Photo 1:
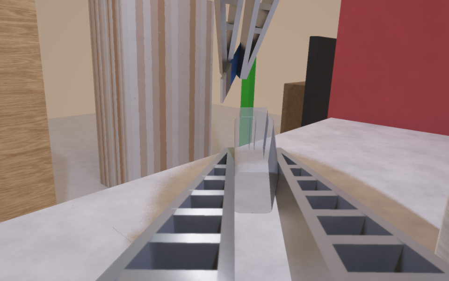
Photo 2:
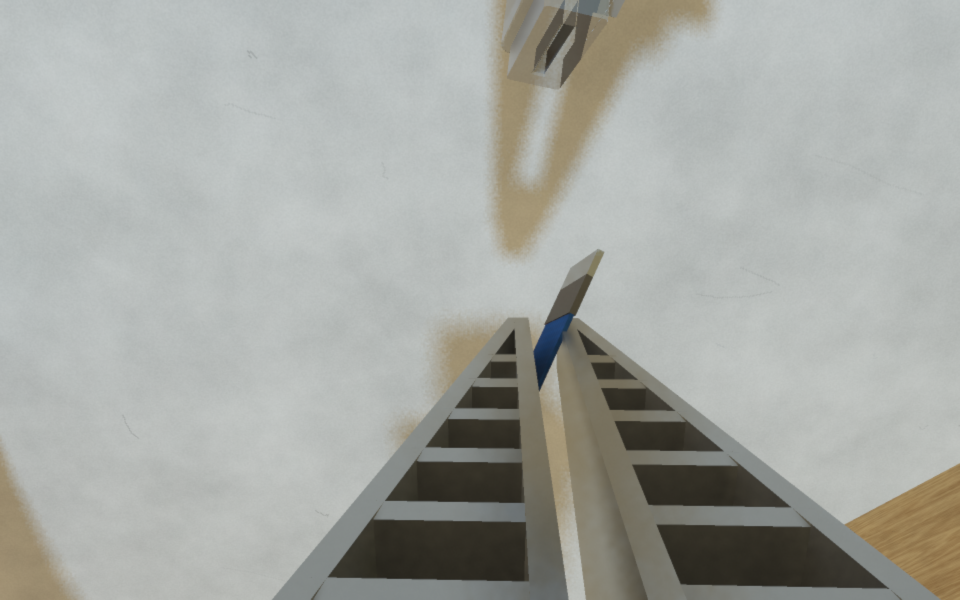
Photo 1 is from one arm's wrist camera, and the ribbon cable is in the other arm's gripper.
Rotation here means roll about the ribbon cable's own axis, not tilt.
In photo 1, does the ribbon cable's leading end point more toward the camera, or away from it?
toward

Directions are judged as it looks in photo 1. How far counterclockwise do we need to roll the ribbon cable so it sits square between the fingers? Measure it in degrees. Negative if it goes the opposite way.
-13
